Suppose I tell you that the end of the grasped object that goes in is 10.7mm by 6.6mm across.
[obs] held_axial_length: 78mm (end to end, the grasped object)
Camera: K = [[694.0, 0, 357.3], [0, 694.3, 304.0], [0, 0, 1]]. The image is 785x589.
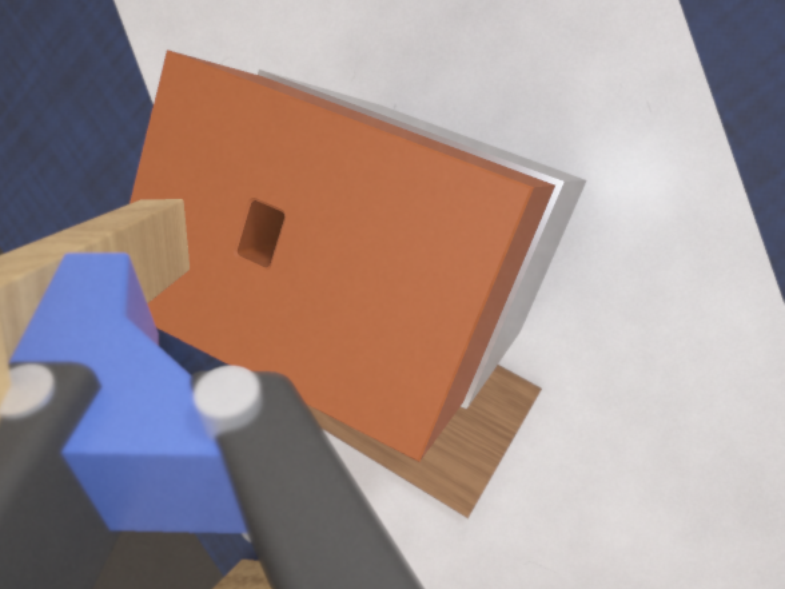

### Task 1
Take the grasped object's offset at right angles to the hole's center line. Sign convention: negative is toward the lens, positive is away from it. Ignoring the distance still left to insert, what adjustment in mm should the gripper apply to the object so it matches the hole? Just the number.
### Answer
6.3
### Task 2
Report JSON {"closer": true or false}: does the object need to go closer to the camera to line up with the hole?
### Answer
{"closer": false}
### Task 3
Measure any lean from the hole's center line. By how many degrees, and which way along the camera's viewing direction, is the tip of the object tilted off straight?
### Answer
16° away from the camera
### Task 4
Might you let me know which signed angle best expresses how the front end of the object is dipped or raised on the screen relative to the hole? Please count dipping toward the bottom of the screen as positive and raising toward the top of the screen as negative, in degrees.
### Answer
-9°
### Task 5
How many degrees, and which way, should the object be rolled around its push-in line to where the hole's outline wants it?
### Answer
20° clockwise.
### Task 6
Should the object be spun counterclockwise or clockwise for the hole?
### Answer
Clockwise
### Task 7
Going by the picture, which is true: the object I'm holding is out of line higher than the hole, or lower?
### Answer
higher
